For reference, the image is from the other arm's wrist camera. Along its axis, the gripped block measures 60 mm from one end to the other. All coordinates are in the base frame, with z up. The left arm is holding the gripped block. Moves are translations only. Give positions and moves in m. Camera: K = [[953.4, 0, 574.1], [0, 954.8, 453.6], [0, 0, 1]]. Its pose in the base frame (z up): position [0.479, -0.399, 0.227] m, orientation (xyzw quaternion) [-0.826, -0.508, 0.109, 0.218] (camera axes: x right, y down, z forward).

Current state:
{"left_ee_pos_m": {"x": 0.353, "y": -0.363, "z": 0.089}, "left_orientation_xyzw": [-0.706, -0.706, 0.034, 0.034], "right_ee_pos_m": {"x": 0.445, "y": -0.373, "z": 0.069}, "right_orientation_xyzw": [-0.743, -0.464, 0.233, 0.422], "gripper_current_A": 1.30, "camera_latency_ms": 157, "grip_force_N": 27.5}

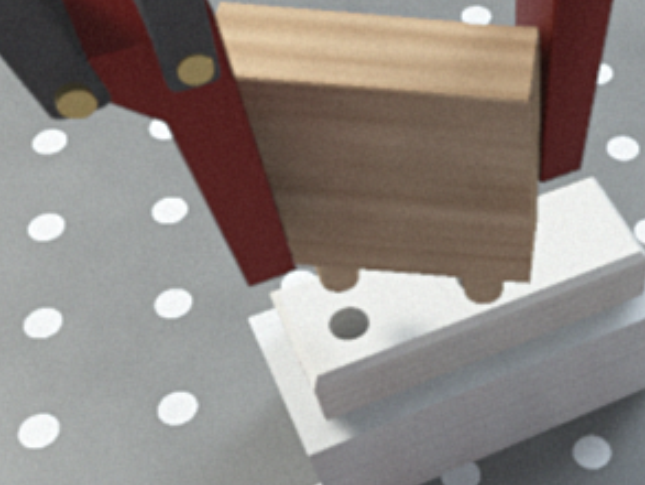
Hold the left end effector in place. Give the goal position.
{"x": 0.353, "y": -0.363, "z": 0.089}
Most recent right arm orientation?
[-0.743, -0.464, 0.233, 0.422]
